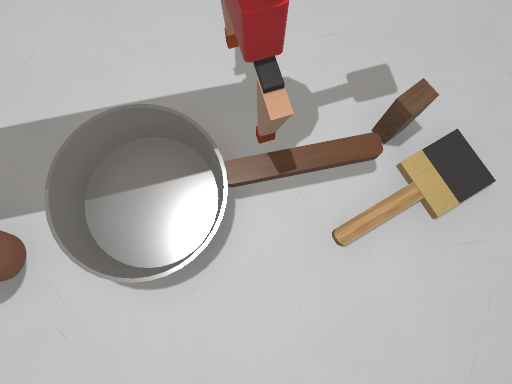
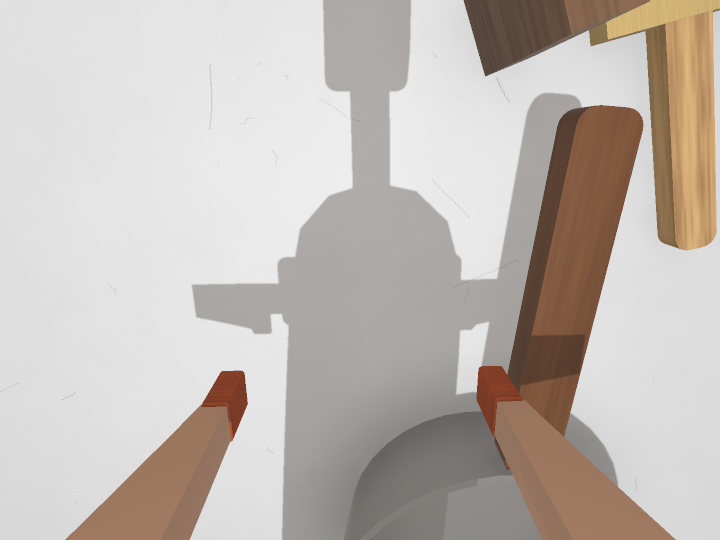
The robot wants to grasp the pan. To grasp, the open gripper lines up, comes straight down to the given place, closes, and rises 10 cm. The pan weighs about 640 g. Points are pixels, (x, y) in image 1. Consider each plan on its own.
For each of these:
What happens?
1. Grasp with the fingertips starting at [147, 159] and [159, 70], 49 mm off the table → It swings in the fingers, since they grip too far from its center of mass.
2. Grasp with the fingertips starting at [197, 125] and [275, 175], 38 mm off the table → A finger hits the pan on the way in.
